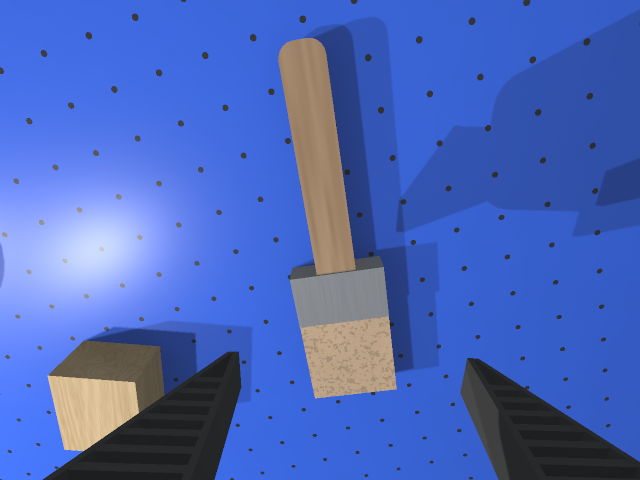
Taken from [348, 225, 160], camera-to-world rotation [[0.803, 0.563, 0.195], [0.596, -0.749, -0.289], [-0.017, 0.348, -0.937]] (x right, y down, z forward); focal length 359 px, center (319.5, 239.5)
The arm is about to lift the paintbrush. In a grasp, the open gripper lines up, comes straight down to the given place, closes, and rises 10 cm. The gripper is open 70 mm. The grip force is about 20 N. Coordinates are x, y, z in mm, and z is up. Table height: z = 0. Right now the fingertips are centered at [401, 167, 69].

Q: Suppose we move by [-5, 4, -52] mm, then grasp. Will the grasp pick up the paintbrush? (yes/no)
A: no

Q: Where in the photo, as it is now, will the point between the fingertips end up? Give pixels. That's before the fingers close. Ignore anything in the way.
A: [341, 279]

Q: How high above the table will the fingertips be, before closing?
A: 17 mm

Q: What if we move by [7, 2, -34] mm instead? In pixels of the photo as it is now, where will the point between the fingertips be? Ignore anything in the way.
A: [361, 319]

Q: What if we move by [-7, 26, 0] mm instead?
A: [388, 302]

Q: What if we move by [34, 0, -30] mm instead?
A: [412, 362]

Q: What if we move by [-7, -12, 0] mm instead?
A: [312, 385]

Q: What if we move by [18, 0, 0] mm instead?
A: [396, 400]

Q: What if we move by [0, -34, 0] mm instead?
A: [289, 437]

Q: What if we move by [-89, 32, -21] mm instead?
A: [177, 103]

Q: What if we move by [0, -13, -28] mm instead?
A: [326, 345]
